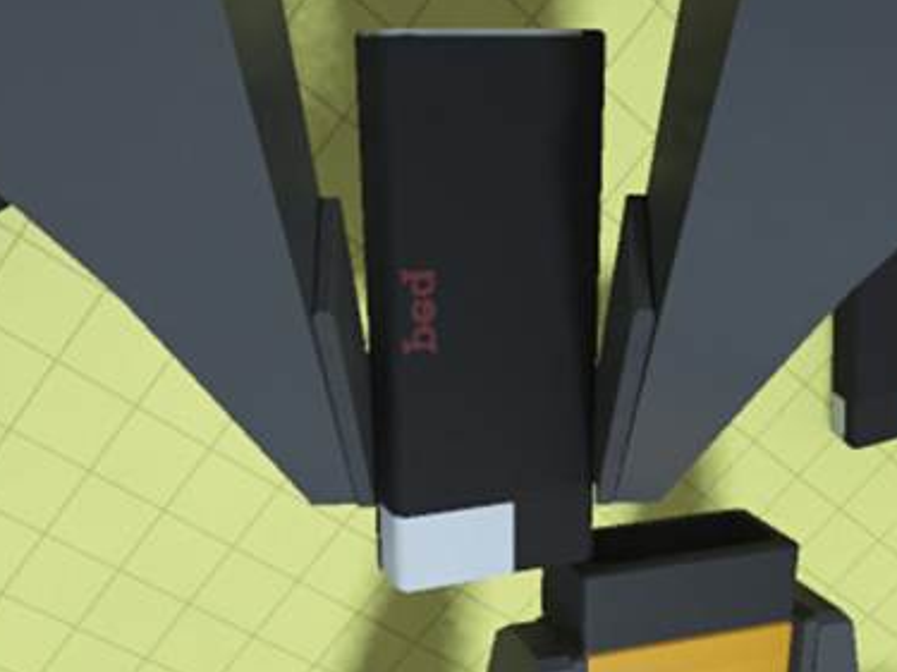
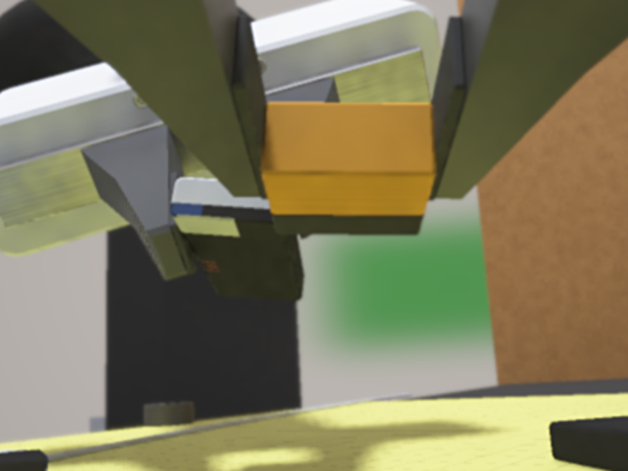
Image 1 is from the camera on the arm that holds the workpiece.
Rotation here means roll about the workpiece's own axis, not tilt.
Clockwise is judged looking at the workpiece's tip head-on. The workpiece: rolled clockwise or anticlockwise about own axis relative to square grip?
clockwise
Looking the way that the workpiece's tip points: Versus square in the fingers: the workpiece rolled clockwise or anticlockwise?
anticlockwise
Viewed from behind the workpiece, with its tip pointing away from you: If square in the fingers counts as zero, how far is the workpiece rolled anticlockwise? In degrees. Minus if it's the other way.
+23
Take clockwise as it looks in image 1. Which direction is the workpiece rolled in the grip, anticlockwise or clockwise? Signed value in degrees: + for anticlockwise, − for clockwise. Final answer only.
+23
